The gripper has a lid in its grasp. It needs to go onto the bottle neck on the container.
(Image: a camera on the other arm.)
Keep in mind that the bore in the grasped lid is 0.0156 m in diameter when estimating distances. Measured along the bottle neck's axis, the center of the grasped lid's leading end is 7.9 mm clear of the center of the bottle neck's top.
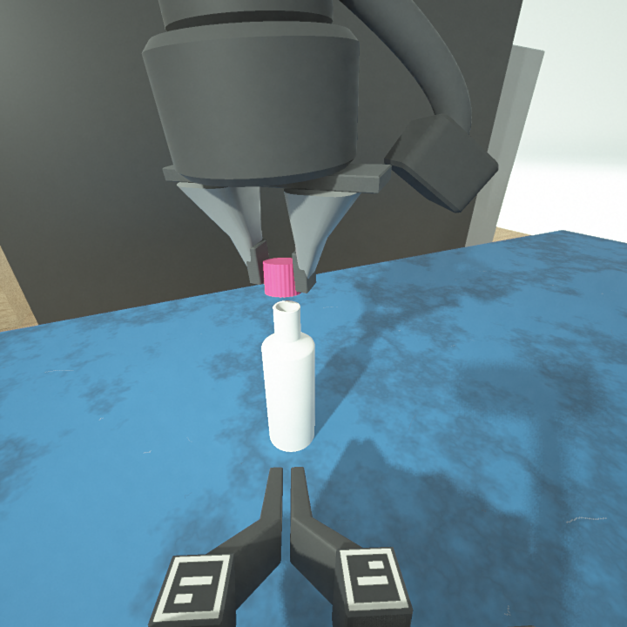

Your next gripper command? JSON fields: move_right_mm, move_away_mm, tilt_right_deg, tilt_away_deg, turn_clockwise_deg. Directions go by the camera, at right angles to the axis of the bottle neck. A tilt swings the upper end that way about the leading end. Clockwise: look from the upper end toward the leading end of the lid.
{"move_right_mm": 1.2, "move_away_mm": -1.7, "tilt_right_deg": 0, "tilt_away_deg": -9, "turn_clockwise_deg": 0}
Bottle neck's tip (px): (286, 306)
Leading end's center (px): (283, 291)
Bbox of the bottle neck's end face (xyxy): [273, 300, 300, 312]
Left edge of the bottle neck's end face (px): (273, 306)
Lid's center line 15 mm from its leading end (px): (282, 263)
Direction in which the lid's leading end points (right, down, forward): [0.01, 0.94, 0.34]
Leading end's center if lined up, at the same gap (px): (286, 293)
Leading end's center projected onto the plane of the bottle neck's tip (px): (284, 304)
